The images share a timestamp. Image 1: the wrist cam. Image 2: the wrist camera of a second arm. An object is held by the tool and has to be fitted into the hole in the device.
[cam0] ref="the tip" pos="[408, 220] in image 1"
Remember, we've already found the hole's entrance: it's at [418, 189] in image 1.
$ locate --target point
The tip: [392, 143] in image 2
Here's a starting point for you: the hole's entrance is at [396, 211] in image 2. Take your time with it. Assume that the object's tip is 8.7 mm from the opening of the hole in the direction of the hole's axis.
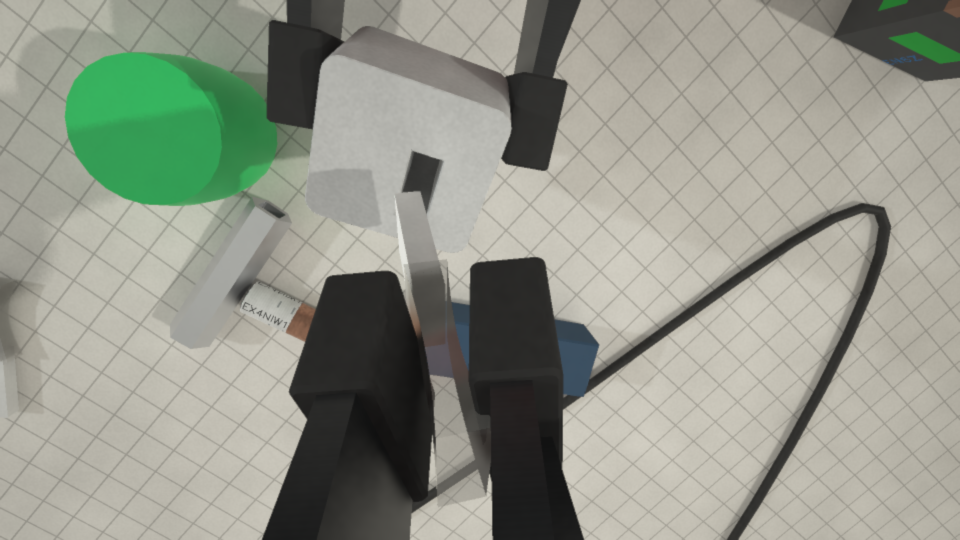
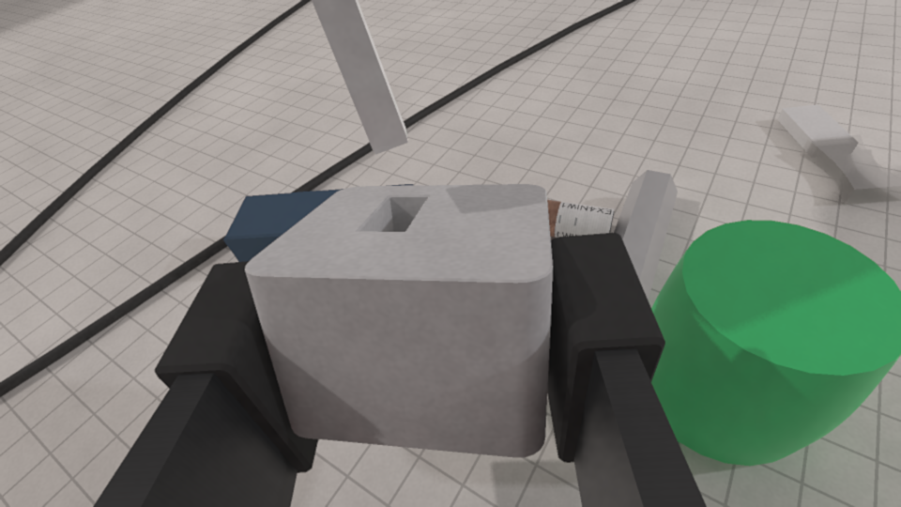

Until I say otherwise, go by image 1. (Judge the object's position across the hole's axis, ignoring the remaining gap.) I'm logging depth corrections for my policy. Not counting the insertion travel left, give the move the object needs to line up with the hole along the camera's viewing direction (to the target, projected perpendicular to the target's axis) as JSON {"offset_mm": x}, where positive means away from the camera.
{"offset_mm": -1.6}

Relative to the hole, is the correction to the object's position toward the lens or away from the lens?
Toward the lens

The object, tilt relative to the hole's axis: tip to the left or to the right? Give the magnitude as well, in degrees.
Left, 16 deg

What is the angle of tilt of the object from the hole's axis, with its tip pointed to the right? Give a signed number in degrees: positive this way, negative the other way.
-16

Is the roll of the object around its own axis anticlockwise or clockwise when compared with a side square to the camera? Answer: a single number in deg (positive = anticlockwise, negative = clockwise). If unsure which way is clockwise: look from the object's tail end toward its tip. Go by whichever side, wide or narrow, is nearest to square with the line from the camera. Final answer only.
-7

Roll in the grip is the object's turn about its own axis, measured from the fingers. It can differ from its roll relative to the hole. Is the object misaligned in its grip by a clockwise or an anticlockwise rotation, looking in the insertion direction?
Clockwise

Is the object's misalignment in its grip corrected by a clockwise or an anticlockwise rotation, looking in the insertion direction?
Anticlockwise

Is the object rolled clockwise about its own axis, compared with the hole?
No

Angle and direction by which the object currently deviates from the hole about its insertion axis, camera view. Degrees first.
16° counterclockwise

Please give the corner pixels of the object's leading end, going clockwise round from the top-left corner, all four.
[394, 193], [419, 191], [421, 244], [399, 247]

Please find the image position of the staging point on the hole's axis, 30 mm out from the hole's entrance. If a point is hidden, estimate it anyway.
[389, 294]

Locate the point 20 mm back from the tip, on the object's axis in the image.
[426, 302]

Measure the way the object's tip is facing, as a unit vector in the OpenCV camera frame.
[-0.23, -0.66, 0.71]

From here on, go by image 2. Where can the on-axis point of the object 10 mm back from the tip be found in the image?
[361, 62]

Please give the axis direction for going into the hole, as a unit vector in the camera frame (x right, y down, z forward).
[0.06, 0.90, 0.44]

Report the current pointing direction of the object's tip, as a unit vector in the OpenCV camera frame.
[0.33, 0.87, 0.37]

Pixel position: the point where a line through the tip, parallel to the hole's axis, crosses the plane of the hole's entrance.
[400, 207]

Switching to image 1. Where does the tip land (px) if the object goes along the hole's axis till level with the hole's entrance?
[415, 196]

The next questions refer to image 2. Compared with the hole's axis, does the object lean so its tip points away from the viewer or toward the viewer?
Toward
